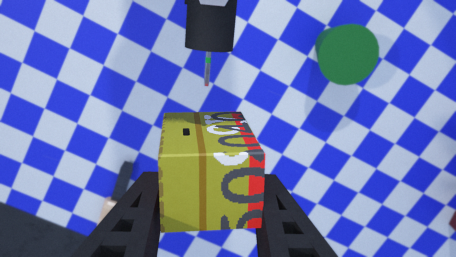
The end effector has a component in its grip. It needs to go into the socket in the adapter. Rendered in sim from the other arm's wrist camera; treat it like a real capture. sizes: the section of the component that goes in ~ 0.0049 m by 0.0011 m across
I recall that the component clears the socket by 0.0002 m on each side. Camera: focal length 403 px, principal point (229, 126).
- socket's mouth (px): (186, 131)
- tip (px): (206, 84)
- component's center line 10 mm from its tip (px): (209, 35)
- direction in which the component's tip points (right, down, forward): [-0.09, 0.95, 0.30]
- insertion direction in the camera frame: [-0.02, 0.96, 0.29]
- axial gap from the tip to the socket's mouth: 10.3 mm
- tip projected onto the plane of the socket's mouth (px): (206, 131)
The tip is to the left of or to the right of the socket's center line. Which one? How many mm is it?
right, 4.3 mm
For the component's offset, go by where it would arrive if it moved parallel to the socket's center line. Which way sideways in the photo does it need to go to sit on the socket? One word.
left
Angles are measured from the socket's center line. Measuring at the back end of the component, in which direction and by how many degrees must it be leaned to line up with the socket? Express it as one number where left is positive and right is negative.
+4°
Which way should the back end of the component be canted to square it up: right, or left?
It should be canted left.
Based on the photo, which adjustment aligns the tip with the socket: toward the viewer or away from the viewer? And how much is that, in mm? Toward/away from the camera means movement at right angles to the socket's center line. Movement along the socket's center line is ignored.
toward, 0.3 mm
